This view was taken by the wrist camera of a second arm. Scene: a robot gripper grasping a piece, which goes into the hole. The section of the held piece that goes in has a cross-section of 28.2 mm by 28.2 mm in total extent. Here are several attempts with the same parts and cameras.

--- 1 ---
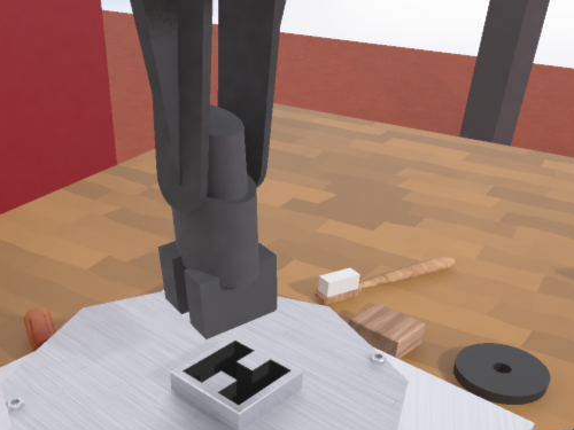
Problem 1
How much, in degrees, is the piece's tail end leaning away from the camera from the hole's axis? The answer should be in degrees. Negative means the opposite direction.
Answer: -4.0
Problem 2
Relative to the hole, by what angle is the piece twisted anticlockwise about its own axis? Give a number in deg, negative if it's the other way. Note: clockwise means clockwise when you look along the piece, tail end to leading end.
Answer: -14.9
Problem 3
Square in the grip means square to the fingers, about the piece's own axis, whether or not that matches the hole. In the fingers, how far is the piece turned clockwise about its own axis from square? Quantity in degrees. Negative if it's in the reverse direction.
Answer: 14.9
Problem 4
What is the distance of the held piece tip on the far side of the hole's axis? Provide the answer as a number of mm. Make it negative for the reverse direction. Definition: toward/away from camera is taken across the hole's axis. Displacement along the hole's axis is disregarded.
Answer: 3.1
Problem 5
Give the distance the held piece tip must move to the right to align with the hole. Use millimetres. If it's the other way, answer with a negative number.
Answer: 6.1
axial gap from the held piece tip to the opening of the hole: 25.3 mm

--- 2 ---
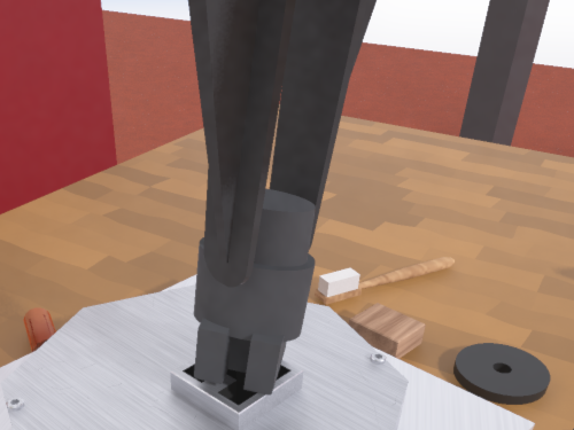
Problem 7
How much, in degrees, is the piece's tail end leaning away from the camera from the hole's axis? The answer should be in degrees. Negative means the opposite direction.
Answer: -0.9
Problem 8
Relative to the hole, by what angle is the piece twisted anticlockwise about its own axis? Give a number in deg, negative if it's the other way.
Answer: 30.6
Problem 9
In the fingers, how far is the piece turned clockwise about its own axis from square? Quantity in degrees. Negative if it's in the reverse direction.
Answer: -30.6
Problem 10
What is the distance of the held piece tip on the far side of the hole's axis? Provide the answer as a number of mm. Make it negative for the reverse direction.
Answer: 1.5
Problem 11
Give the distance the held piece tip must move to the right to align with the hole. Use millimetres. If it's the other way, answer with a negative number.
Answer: -1.4
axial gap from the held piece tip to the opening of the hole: 1.5 mm

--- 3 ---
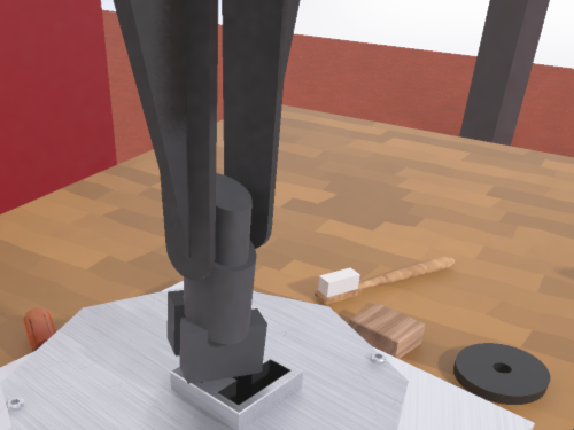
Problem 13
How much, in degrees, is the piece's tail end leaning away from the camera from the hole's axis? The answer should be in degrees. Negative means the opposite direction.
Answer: -0.4
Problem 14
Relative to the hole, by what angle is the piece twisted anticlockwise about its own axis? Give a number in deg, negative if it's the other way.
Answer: -27.6
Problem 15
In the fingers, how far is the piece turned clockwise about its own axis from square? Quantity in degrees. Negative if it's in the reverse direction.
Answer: 31.8
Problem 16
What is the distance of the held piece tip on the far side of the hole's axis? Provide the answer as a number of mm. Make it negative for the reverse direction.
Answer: 6.9
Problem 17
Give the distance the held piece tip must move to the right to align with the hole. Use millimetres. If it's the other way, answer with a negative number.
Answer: 8.8
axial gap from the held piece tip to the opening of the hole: 1.1 mm

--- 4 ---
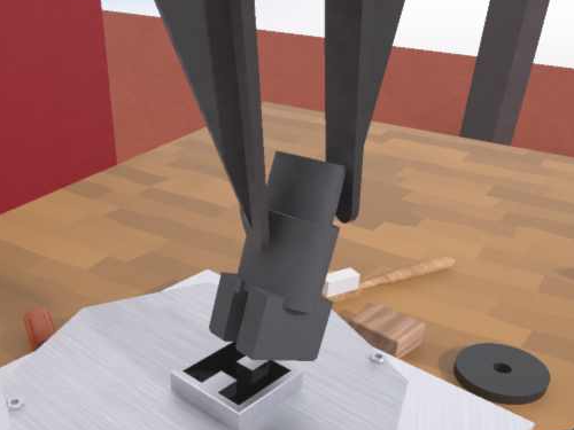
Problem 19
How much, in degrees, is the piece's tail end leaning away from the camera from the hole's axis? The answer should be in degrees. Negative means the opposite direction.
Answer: 18.6
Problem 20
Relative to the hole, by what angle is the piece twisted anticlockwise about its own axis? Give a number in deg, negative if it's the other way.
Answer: -15.4
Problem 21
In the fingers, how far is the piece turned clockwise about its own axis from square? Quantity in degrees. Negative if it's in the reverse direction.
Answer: -15.3
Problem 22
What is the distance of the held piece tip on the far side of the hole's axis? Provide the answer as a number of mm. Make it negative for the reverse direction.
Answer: -1.4
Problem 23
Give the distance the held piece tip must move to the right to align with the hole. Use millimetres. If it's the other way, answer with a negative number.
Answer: -8.5
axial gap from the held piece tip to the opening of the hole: 12.0 mm

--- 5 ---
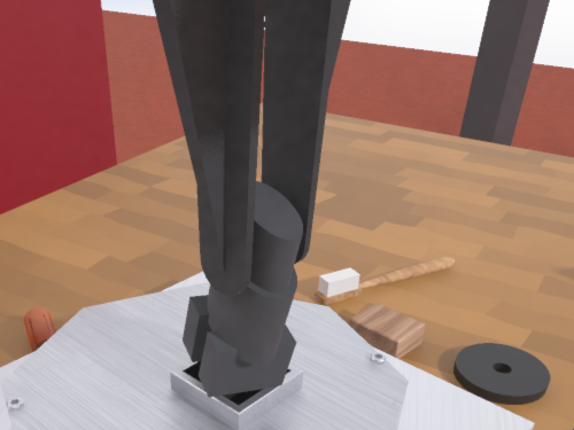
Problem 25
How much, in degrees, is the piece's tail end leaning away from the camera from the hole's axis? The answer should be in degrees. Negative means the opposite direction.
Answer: -7.9
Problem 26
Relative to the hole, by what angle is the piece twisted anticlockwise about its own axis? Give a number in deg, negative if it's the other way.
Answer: -24.4
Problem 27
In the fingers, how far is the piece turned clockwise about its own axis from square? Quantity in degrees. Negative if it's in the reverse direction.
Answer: 24.5
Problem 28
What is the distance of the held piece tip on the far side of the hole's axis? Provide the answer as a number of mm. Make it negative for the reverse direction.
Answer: -2.2
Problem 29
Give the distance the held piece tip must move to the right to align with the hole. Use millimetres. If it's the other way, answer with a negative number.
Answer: 2.3
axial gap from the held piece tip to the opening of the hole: 4.1 mm

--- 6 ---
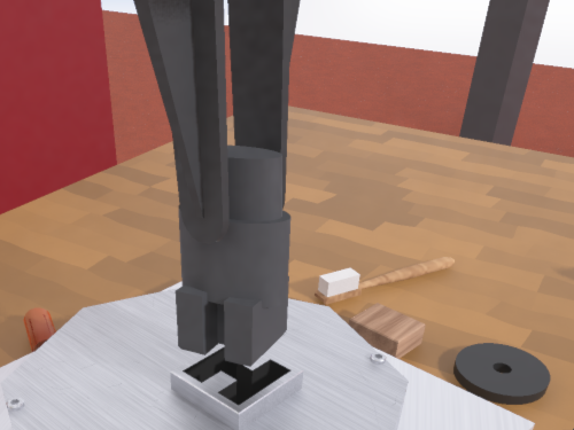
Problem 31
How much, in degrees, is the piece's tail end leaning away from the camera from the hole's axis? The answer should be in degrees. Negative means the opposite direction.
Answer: 6.2
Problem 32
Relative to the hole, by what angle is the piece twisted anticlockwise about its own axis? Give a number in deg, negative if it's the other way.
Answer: 15.8
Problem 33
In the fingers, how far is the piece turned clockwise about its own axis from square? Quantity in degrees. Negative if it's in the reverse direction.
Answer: -15.9
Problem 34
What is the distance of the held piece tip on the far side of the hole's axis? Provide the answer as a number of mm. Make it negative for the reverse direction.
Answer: -1.6
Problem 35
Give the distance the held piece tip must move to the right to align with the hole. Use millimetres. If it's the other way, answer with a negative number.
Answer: 1.4
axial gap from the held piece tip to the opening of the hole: 14.0 mm

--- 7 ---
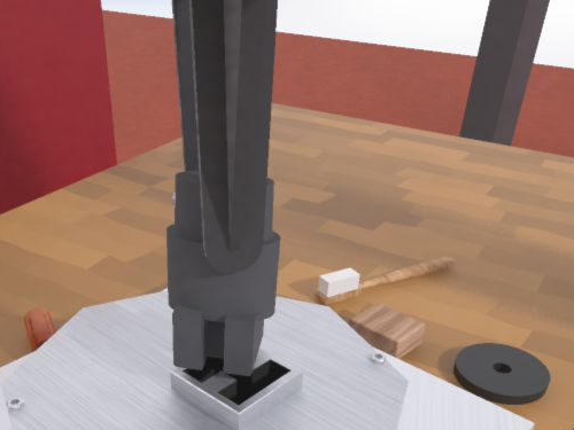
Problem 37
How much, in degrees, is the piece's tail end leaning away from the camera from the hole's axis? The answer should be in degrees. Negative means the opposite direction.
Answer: 3.7
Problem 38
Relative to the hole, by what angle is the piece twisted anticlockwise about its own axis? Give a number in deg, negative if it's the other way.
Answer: 33.1
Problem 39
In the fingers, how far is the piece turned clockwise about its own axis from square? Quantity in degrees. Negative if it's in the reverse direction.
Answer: 24.3
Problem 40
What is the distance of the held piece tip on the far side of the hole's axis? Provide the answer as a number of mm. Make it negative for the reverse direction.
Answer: 6.2
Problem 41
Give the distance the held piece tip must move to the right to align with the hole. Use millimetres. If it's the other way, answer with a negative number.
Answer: 6.3
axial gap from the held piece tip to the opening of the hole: 3.7 mm
